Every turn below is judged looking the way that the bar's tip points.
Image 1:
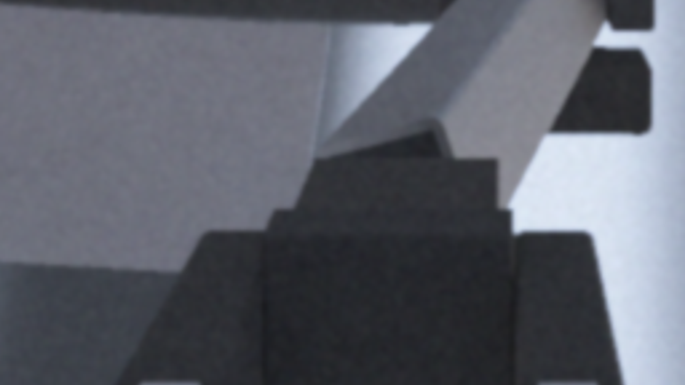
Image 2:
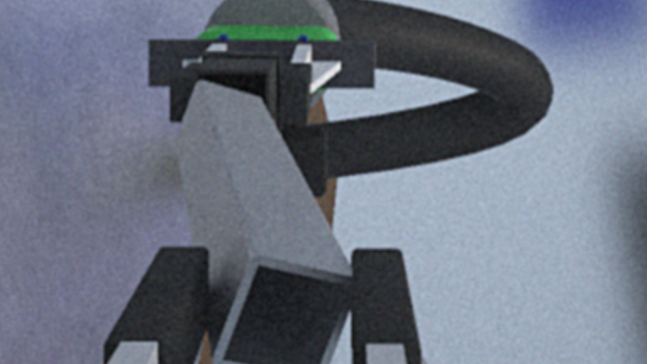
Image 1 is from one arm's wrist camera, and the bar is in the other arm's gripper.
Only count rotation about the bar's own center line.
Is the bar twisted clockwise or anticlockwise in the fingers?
Clockwise
